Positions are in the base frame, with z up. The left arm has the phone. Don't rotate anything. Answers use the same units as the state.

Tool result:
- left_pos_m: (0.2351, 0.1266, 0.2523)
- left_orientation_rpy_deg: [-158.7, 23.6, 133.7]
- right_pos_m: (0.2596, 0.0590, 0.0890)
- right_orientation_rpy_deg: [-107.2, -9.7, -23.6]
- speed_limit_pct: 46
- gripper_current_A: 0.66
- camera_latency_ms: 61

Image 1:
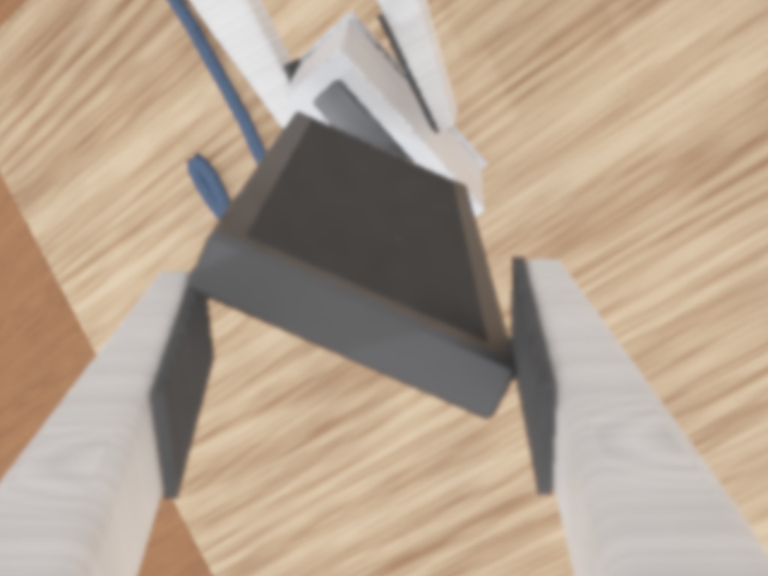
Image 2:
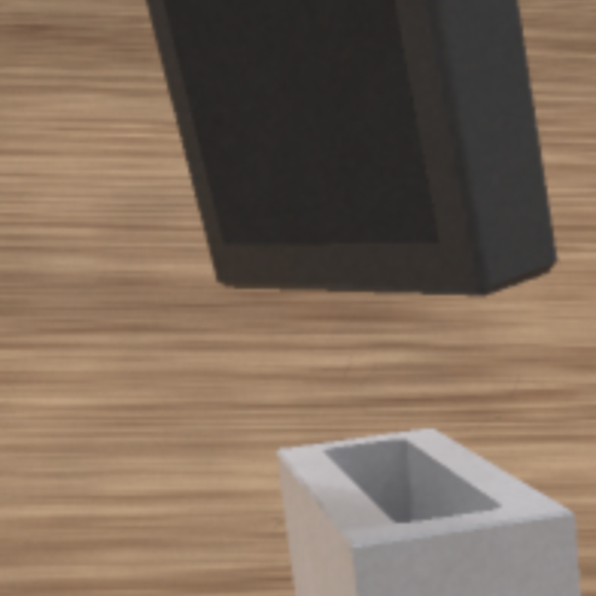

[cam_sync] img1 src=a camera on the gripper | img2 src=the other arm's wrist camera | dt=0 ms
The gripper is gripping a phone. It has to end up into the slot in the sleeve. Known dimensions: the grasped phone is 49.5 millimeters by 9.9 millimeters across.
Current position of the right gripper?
(0.2596, 0.0590, 0.0890)
